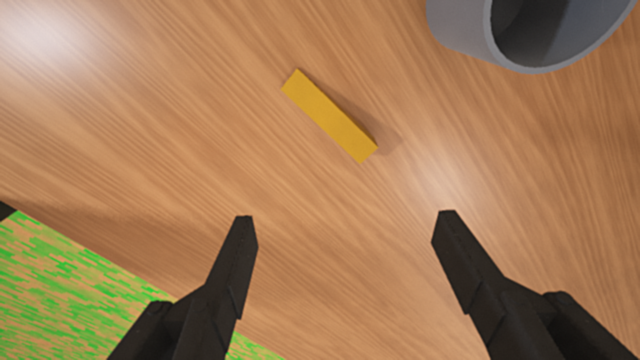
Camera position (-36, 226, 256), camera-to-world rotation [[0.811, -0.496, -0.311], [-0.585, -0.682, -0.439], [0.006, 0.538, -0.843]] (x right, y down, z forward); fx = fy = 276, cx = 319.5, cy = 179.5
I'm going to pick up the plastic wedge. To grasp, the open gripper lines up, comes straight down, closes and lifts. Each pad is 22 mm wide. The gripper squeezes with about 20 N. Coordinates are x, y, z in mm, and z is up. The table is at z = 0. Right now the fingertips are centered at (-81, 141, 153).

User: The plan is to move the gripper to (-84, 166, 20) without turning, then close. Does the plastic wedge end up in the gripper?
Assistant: No

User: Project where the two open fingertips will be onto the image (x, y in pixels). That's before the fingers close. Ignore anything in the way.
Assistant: (263, 110) and (365, 107)

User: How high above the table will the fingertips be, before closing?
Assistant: 20 mm
